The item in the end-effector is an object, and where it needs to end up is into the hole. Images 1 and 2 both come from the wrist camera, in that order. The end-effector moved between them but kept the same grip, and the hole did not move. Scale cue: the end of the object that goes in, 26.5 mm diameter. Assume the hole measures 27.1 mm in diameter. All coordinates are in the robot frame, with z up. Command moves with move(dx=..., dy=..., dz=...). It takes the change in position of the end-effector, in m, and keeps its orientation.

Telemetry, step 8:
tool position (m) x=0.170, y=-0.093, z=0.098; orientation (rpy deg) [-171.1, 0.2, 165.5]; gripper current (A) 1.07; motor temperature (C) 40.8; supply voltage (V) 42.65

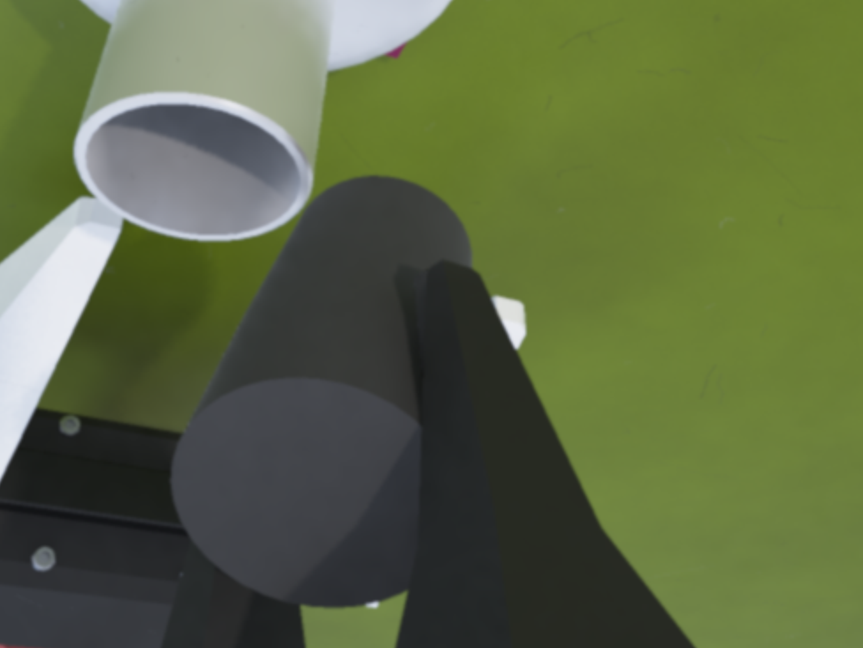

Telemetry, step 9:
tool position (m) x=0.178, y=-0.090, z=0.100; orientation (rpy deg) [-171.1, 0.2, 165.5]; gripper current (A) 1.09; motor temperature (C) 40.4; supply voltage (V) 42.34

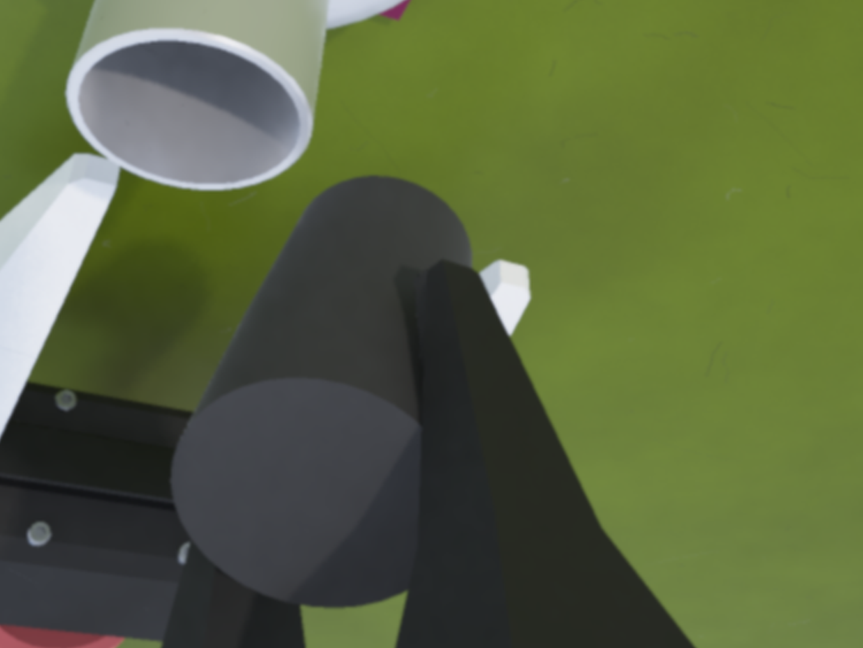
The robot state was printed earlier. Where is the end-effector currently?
x=0.178, y=-0.090, z=0.100
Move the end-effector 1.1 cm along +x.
move(dx=0.011, dy=0.000, dz=0.000)
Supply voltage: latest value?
42.34 V
